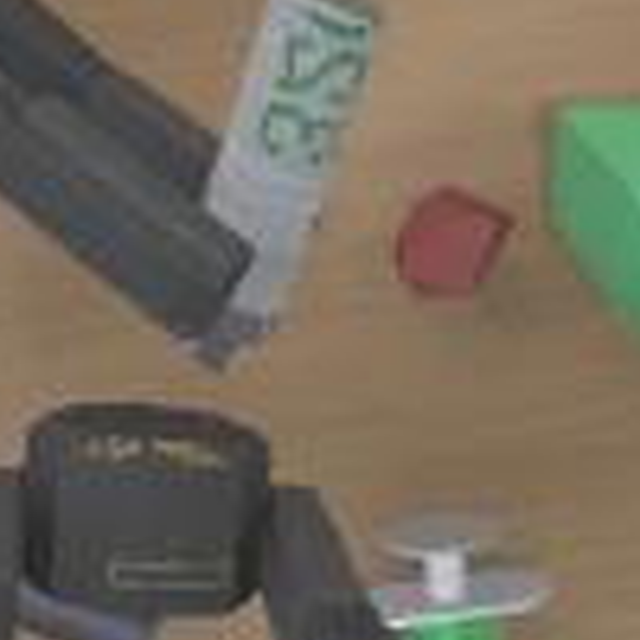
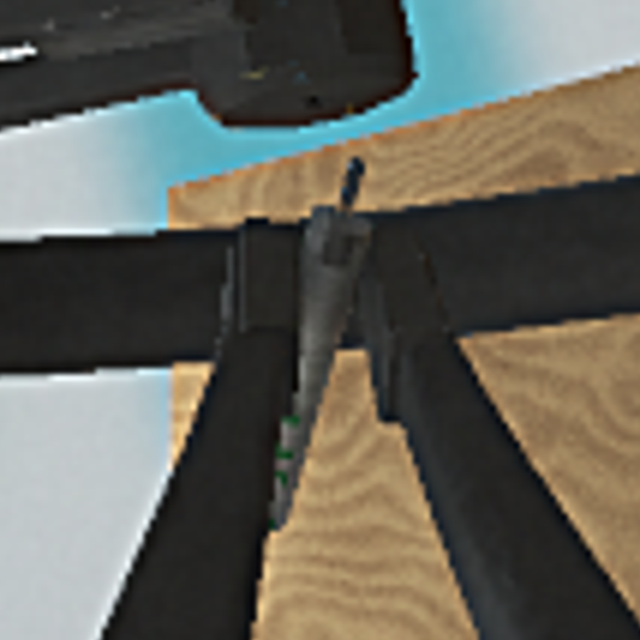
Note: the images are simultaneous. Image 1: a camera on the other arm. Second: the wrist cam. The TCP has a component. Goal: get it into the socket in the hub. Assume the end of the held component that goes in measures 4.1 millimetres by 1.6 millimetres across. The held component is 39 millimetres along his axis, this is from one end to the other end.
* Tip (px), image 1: (206, 363)
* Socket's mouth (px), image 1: (145, 419)
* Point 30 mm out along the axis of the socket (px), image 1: (172, 104)
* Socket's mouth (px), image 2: (317, 102)
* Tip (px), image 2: (357, 161)
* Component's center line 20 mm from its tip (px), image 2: (307, 342)
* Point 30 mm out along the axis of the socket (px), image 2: (375, 404)
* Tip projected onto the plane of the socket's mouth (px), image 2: (347, 107)
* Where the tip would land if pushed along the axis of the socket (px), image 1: (200, 422)

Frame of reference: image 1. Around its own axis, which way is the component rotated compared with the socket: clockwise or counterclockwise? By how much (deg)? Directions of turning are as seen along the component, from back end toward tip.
Hard to tell from this view: somewhere between 40° clockwise and 3° clockwise. A closer look or another angle would help.

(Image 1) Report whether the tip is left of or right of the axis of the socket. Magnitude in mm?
Right, 5 mm

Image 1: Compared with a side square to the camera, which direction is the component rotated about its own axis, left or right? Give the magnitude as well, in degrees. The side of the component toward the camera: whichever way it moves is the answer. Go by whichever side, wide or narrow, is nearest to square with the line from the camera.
Hard to tell from this view: somewhere between 72° left and 3° left. A closer look or another angle would help.

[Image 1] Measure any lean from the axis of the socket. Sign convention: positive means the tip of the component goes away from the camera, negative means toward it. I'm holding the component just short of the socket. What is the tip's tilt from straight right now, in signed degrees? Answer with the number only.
33

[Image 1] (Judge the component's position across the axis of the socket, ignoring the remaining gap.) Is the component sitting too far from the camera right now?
Yes

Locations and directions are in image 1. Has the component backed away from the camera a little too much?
Yes

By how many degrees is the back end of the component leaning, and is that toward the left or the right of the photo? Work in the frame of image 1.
10°, toward the right.

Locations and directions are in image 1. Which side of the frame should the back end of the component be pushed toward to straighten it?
Left

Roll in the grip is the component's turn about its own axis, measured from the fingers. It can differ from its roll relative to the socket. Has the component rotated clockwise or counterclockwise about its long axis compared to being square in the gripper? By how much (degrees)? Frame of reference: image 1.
Hard to tell from this view: probably between 11° clockwise and 26° counterclockwise. I'd look again from closer, or from another side.
